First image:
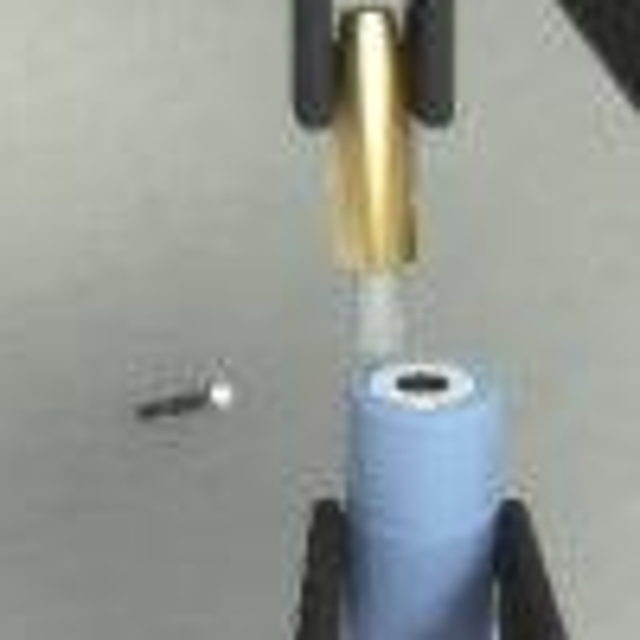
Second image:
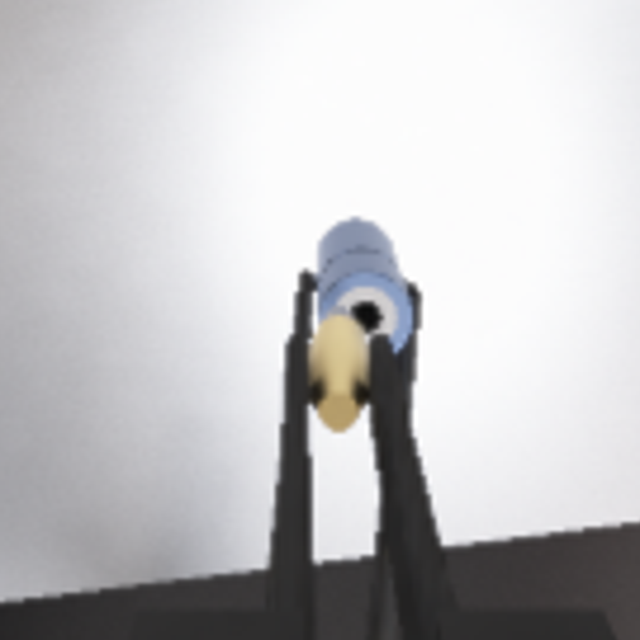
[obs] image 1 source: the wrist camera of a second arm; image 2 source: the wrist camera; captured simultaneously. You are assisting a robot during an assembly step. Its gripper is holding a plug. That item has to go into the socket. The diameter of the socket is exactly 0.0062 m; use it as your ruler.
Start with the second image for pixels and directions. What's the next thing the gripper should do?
Shift the plug 0.005 m right and 0.001 m away from the camera. Then guide it straight in.
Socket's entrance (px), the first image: [421, 383]
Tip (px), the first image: [377, 353]
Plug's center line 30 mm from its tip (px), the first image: [369, 84]
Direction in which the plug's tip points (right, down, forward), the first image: [0.03, 0.99, 0.14]
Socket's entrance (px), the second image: [365, 317]
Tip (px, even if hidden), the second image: [339, 319]
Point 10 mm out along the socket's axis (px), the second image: [368, 338]
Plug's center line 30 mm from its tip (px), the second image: [338, 389]
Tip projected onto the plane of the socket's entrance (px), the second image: [338, 312]
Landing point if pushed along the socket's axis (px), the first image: [377, 382]
